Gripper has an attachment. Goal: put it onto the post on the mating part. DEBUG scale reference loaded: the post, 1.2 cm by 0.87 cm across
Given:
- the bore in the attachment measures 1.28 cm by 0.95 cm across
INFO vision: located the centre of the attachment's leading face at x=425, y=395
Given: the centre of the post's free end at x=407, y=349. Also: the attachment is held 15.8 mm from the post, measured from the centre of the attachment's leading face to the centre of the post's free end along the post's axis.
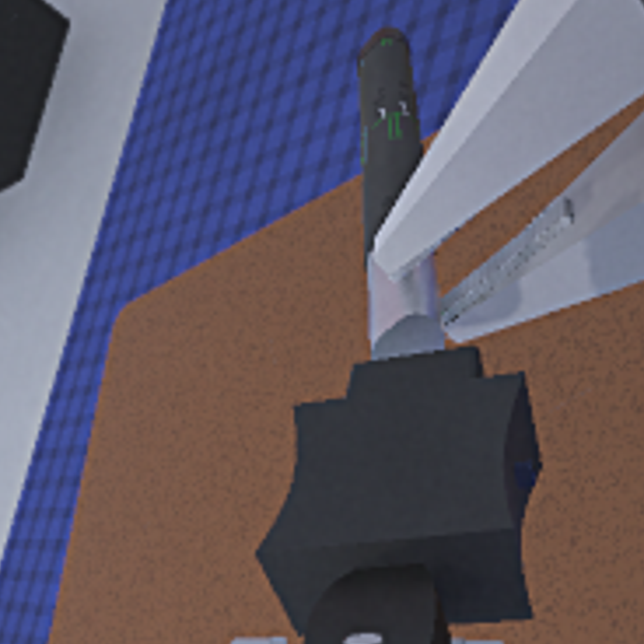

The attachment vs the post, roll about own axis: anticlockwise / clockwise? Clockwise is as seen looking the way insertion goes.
clockwise

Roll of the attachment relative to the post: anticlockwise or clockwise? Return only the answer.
clockwise

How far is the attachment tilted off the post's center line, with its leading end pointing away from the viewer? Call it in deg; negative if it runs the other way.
-7

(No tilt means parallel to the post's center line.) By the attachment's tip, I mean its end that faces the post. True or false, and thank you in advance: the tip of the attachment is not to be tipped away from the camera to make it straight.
False

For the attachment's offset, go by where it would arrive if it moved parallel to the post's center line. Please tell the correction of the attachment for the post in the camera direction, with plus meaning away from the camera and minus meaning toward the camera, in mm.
+1.6 mm

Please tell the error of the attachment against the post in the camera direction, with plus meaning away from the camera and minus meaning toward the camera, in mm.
-1.6 mm

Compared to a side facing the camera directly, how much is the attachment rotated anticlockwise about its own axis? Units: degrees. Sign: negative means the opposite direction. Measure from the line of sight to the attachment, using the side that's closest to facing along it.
20

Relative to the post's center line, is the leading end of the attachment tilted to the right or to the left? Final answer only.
right
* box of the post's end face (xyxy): [370, 314, 445, 382]
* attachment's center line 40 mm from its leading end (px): x=390, y=623
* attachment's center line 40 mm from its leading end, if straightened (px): x=444, y=590
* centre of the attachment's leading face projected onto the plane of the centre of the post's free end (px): x=419, y=337
